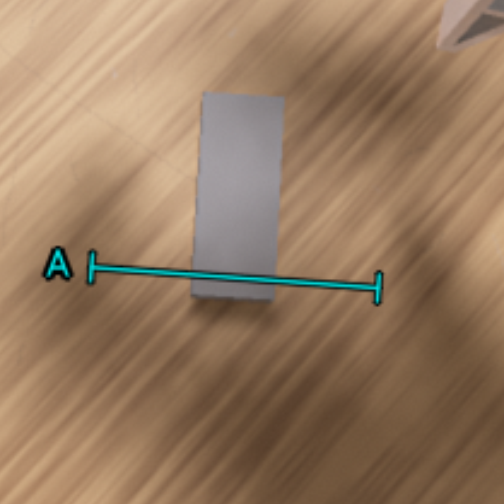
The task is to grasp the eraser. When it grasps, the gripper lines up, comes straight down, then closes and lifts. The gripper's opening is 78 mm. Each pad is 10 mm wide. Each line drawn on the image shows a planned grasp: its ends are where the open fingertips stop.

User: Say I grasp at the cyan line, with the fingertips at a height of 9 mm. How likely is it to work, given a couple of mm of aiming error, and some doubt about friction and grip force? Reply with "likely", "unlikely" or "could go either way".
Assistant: likely
